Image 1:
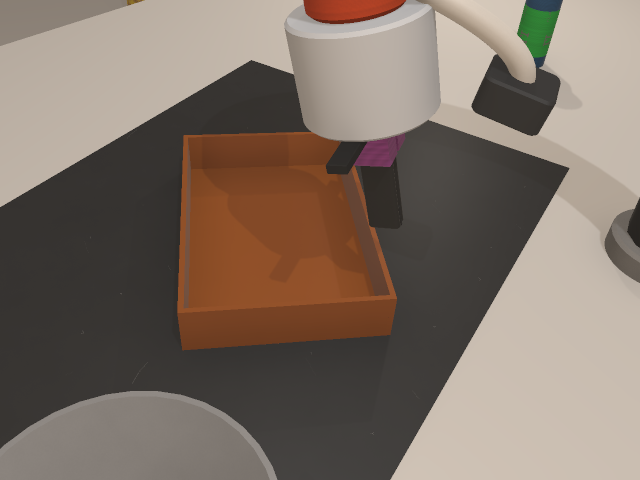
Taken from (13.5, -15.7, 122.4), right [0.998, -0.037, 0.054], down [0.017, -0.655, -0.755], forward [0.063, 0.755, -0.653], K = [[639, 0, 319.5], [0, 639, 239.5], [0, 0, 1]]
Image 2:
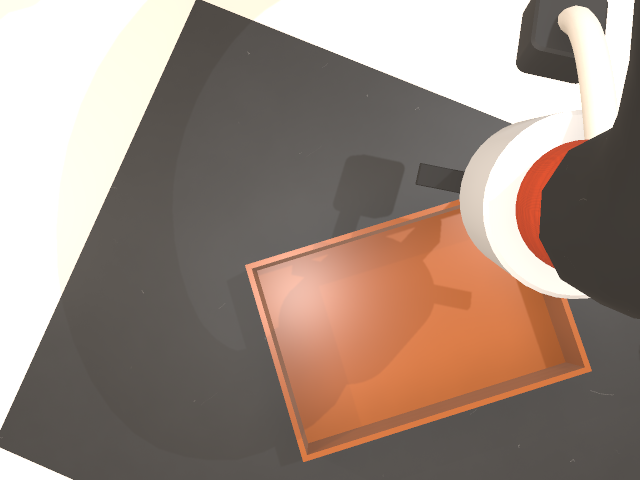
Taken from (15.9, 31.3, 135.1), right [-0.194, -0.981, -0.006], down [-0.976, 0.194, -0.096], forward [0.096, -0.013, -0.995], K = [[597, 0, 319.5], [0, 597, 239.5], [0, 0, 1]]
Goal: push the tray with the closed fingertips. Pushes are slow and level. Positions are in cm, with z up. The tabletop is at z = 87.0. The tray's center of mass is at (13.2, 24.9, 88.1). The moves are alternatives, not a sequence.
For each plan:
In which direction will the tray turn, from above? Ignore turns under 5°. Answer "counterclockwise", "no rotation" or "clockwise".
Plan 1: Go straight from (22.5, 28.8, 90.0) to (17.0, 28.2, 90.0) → counterclockwise
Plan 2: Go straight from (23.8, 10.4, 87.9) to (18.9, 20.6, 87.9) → counterclockwise
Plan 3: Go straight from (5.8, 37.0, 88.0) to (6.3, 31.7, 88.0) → counterclockwise
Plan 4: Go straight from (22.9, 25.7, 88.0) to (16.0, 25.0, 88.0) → no rotation
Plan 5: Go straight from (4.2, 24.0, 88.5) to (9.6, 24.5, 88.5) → no rotation
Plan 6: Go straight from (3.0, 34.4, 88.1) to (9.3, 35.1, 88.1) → clockwise
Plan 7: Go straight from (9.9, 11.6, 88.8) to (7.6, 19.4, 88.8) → clockwise
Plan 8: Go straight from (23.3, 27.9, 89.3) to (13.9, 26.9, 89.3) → counterclockwise
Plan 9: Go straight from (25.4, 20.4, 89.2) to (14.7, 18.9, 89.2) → clockwise
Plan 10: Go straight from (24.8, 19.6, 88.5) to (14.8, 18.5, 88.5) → clockwise
